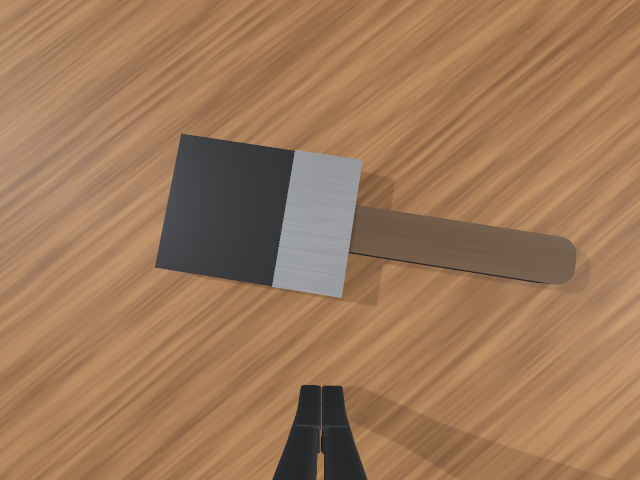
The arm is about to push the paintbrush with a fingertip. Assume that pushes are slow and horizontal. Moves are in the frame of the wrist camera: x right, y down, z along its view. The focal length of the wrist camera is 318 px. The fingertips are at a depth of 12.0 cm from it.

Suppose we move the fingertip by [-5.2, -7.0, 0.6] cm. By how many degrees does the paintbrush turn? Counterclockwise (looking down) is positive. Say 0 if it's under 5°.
-18

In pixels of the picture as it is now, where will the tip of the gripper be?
[191, 213]

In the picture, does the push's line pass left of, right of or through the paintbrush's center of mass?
Left of it

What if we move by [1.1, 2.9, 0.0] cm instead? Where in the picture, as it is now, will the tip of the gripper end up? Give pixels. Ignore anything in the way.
[350, 472]

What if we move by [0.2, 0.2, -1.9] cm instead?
[327, 432]

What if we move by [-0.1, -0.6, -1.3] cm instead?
[317, 397]

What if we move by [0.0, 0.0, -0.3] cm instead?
[320, 400]
